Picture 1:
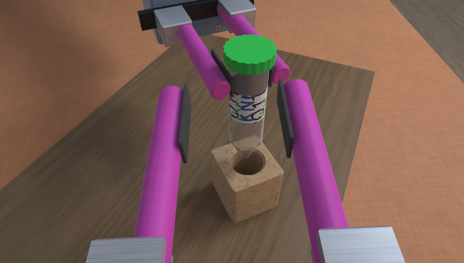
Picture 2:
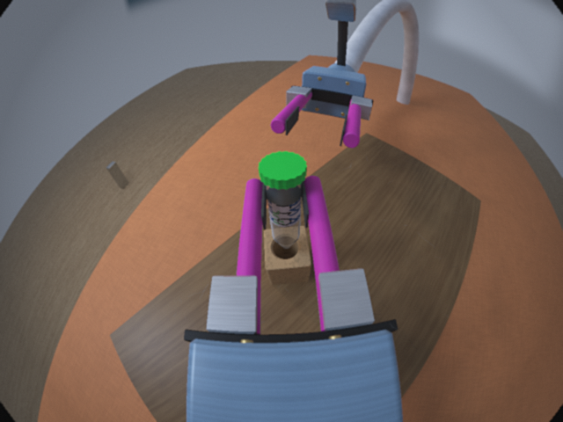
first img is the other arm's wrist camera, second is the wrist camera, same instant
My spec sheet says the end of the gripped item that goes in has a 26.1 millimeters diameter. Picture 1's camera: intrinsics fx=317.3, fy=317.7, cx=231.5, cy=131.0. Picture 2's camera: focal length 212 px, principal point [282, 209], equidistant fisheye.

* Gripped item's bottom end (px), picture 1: [245, 155]
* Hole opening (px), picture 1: [247, 160]
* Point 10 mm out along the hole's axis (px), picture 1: [247, 152]
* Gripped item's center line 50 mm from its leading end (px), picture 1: [247, 112]
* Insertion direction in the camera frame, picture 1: [0.00, 0.72, 0.70]
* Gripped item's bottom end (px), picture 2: [286, 246]
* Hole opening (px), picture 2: [285, 246]
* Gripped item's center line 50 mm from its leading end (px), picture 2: [285, 215]
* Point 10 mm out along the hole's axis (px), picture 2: [285, 241]
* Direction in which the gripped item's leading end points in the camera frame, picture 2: [0.04, 0.66, 0.75]
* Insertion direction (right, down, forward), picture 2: [0.06, 0.63, 0.78]
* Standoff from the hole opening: 4.6 mm
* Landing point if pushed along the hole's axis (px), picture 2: [286, 248]
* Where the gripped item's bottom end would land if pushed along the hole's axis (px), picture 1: [244, 159]
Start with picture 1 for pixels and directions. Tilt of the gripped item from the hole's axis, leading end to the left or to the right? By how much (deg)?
0°
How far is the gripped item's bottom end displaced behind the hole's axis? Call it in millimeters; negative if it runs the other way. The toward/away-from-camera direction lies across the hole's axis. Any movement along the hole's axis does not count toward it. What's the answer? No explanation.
1.5
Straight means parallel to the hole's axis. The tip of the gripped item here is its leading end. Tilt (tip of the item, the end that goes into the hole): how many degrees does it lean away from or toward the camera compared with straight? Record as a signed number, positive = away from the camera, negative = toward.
3°
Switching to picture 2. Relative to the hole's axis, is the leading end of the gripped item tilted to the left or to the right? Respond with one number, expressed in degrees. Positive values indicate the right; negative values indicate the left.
-1
